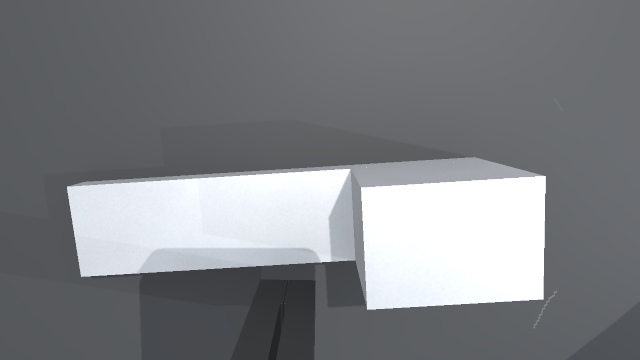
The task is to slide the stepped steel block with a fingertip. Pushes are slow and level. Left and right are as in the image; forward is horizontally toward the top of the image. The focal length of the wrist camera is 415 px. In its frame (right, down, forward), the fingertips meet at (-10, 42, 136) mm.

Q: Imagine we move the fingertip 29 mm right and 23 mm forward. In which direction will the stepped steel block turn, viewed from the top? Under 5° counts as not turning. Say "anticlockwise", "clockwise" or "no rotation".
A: anticlockwise

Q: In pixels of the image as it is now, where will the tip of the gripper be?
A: (377, 241)

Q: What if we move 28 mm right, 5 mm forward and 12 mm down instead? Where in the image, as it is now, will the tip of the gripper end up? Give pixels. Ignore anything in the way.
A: (369, 279)

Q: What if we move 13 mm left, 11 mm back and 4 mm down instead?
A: (252, 331)

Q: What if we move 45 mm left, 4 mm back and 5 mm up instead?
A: (147, 325)
